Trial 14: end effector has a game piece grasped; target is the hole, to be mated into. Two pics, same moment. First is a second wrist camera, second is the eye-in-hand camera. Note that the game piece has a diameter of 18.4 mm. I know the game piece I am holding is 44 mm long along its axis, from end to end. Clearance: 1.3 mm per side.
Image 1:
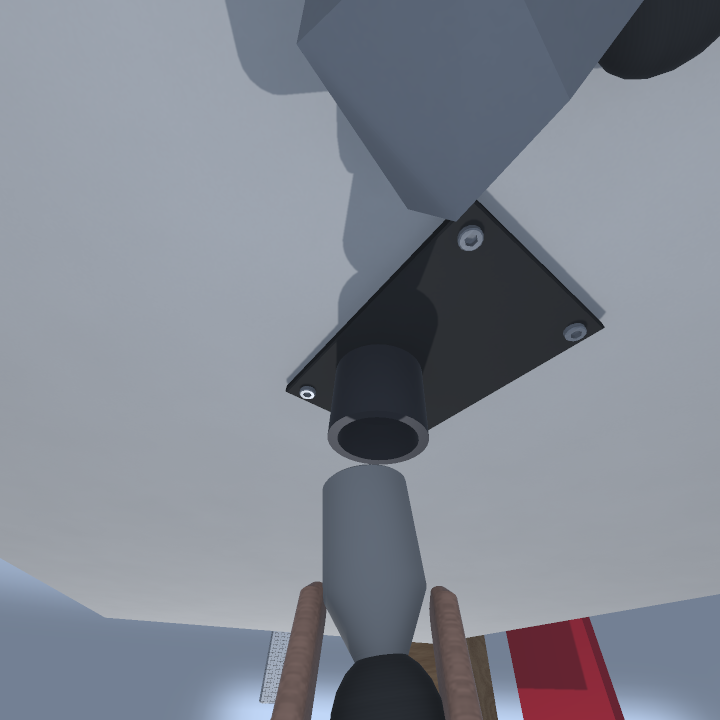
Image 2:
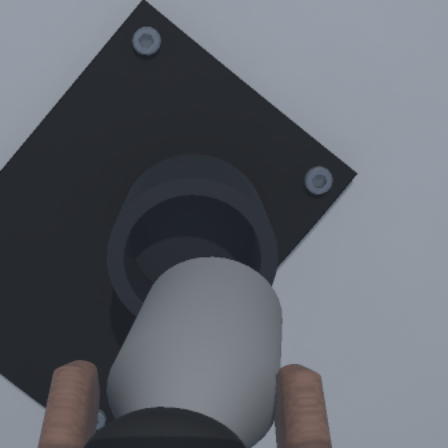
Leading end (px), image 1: (364, 486)
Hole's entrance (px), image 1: (377, 440)
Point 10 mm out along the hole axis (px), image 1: (377, 477)
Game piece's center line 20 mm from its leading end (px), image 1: (374, 592)
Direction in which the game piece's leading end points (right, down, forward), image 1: [-0.10, -0.65, 0.76]
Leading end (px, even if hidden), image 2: (213, 316)
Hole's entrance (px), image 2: (192, 260)
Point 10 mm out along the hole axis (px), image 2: (192, 282)
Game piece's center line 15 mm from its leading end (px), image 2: (198, 374)
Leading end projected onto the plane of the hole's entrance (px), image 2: (210, 282)
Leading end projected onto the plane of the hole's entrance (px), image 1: (366, 432)

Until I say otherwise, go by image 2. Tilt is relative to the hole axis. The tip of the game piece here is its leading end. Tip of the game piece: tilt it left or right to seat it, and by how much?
Left by 8°

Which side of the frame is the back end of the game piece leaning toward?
Left

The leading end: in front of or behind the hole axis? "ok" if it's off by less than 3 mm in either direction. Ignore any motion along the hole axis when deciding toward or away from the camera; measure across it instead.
Behind

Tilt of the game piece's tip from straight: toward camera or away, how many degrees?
Toward, 4°

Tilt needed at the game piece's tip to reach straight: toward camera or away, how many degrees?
Away, 4°
